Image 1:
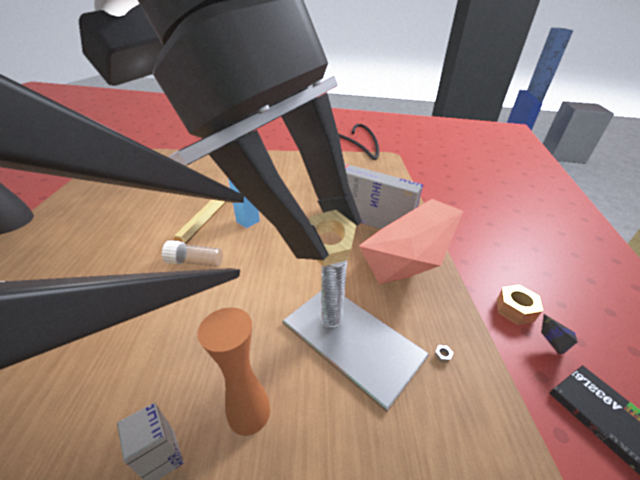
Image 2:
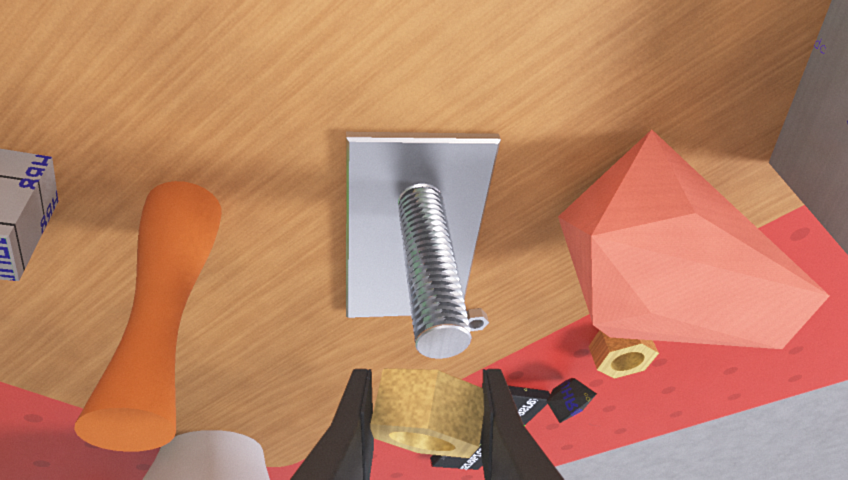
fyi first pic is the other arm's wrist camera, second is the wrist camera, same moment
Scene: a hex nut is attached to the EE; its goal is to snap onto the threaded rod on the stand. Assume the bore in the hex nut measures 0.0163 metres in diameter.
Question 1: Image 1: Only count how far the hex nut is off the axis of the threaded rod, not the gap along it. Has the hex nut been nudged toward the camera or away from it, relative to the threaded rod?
Toward it

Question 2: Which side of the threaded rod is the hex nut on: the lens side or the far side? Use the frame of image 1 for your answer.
the lens side

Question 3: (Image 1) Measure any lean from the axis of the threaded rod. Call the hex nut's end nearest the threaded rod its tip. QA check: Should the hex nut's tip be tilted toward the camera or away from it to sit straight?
The tip should be tilted 22° toward the camera.

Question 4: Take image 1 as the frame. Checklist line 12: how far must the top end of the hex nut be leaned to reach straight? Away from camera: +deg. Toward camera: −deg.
22°

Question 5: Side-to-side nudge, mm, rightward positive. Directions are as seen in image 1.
3.6 mm
